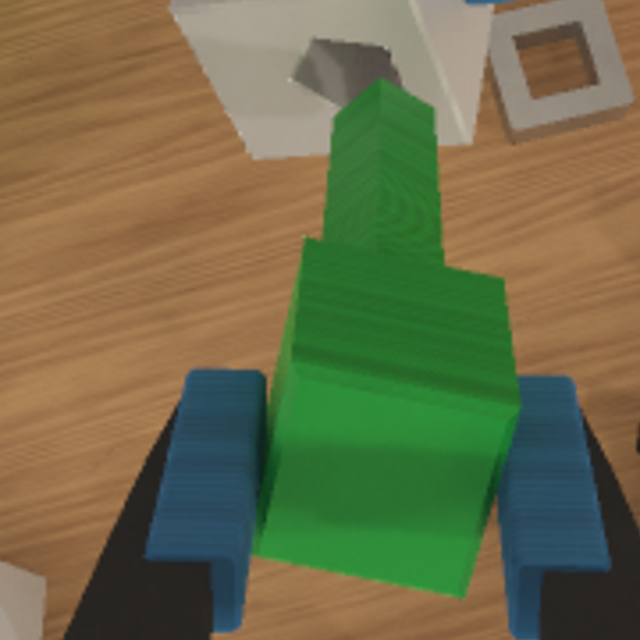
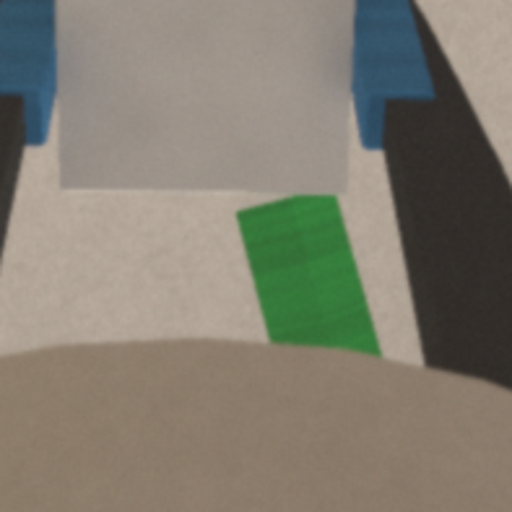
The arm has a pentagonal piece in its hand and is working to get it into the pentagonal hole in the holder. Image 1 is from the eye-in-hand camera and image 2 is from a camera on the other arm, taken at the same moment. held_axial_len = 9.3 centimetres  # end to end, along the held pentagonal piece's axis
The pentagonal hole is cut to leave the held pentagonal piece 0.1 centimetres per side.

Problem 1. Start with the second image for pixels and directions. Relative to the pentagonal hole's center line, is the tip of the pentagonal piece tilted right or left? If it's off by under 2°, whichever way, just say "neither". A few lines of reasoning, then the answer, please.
Tip at (281, 198)
10 mm back along its center line: (303, 275)
If it were straight, that would be at (280, 266)
The difference has a component of 22.0 px right
At about 7.6 px/mm, that's 22.0 / 7.6 = 2.9 mm
Its tail end leans asin(2.9 / 10) = 17° that way, so its tip points left
Final answer: left
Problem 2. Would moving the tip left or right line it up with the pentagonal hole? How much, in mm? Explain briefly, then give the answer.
Tip at (281, 198), pentagonal hole at (232, 135)
Gap along the axis ≈ 9.2 mm
Pushed straight in, it lands at (283, 134)
Its miss has a component of 51.1 px right
Scale that way ≈ 7.69 px/mm
Offset = 51.1 / 7.69 = 6.6 mm
Final answer: 6.6 mm left
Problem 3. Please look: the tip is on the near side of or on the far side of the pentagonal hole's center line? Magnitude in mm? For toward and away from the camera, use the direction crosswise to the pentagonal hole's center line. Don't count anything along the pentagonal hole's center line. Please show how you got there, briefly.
The second image: tip at (281, 198), pentagonal hole at (232, 135)
The first image: tip at (385, 127), pentagonal hole at (348, 77)
Let g be the gap along the axis, d the offset away from the second image's camera, and s the offset to the right in the second image
s ≈ 6.6 mm
In the second image it looks 8.0 mm out along the axis: 0.9 g - 0.44 d + 0.01 s = 8.0
In the first image it looks 5.5 mm out along the axis: 0.77 g + 0.56 d - 0.3 s = 5.5
Solving: g = 9.2 mm, d = 0.7 mm
Final answer: 0.7 mm to the far side
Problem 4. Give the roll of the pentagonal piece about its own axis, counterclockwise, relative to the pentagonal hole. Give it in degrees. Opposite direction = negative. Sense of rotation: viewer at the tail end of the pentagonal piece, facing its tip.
-27
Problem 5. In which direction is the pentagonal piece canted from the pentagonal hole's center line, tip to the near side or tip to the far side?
far side
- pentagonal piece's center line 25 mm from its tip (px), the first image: (384, 197)
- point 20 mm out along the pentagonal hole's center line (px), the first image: (324, 193)
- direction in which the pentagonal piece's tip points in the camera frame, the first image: [0.06, -0.41, 0.91]
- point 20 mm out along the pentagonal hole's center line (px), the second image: (230, 272)
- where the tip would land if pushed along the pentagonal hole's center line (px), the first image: (395, 75)
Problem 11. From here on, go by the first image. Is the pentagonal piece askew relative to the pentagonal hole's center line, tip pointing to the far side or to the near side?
far side
